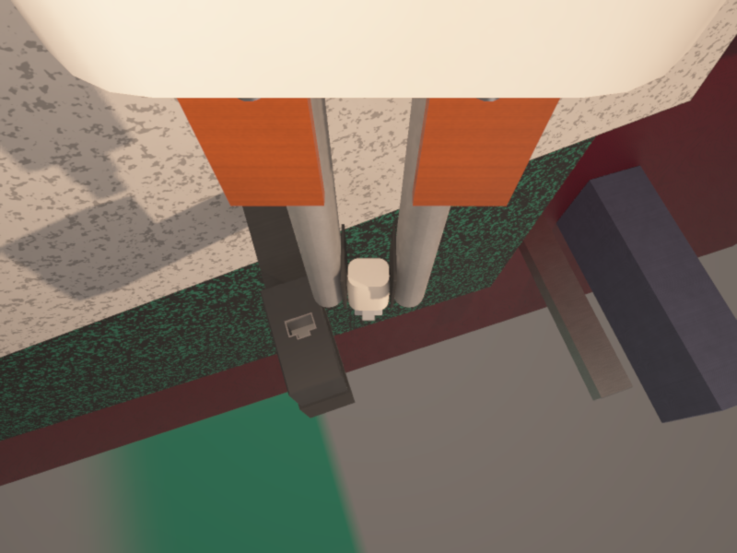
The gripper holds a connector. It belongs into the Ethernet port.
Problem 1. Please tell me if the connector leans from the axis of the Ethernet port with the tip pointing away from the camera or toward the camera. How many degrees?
0°
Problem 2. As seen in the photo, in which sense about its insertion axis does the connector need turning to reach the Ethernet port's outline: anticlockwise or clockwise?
anticlockwise
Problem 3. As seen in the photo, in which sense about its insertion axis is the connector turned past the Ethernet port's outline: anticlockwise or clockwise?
clockwise
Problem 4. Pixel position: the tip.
[368, 308]
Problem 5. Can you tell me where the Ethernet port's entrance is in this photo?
[300, 324]
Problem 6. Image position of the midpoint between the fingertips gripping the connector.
[368, 282]
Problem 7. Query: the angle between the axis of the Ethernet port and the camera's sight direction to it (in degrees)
18°
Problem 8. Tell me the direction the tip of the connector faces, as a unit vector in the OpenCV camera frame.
[0.00, 0.37, 0.93]
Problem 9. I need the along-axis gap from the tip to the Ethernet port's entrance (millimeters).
10.0 mm
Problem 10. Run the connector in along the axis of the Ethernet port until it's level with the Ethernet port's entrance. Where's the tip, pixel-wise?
[369, 314]
